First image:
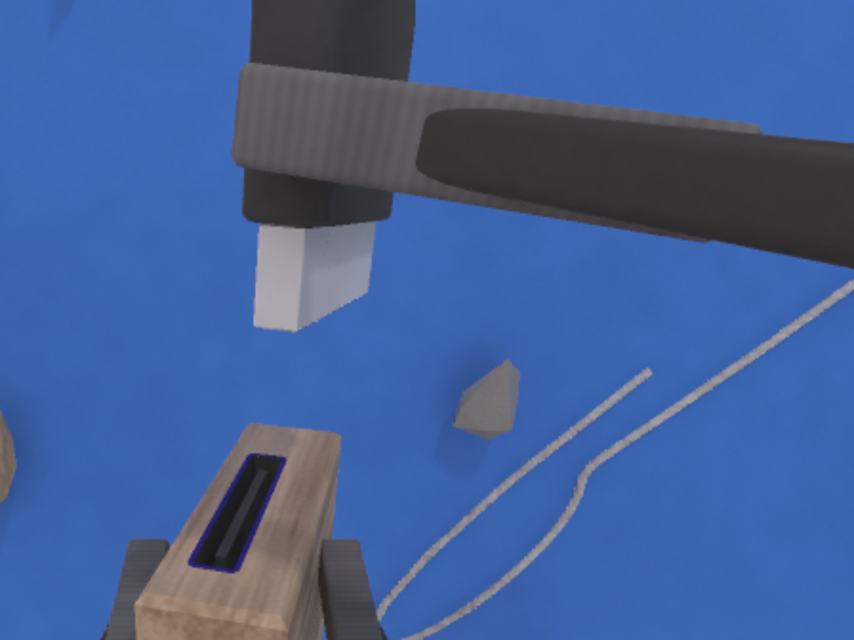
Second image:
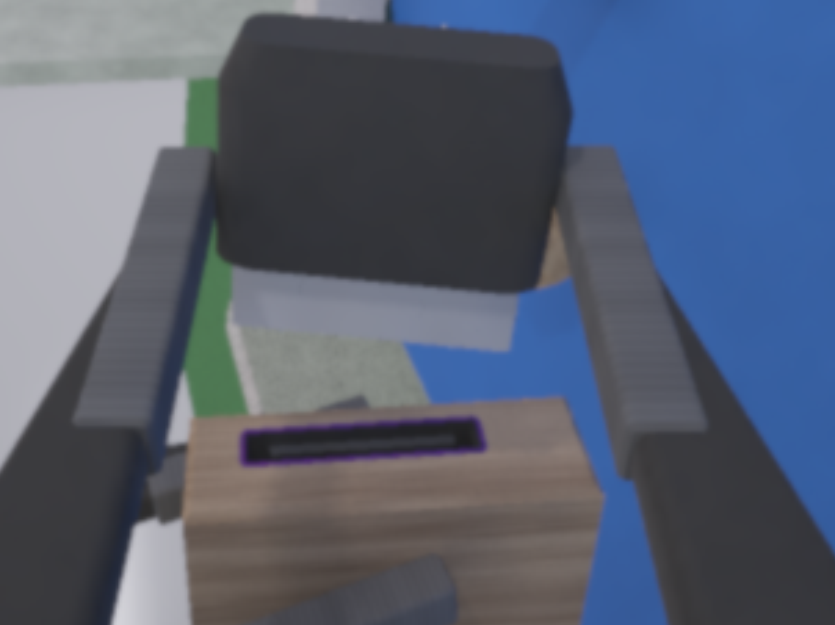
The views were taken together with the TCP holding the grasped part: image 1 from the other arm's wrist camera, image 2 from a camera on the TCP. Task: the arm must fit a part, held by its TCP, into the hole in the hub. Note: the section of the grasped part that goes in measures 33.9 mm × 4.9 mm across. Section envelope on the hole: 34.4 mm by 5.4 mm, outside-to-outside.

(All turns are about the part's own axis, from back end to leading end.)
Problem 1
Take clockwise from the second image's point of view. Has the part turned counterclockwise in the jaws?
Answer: no

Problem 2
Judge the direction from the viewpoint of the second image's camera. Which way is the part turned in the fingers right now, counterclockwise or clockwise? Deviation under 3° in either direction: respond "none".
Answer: none

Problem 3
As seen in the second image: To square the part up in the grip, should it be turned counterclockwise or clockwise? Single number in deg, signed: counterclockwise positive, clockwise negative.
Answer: 2
